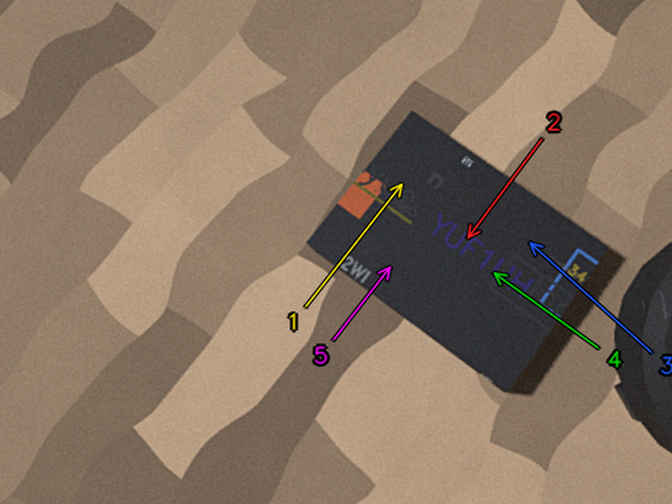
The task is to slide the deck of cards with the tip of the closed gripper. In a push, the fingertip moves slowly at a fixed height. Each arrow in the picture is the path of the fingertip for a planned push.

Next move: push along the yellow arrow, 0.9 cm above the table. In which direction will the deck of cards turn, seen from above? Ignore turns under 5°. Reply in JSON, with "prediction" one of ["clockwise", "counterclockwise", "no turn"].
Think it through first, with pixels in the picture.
The push goes from (305, 306) to (401, 184).
In the picture, it goes mostly up.
The center of mass is at (457, 249).
The push's line passes left of the center of mass.
Pushing up, left of the center of mass, turns it clockwise.
Answer: {"prediction": "clockwise"}
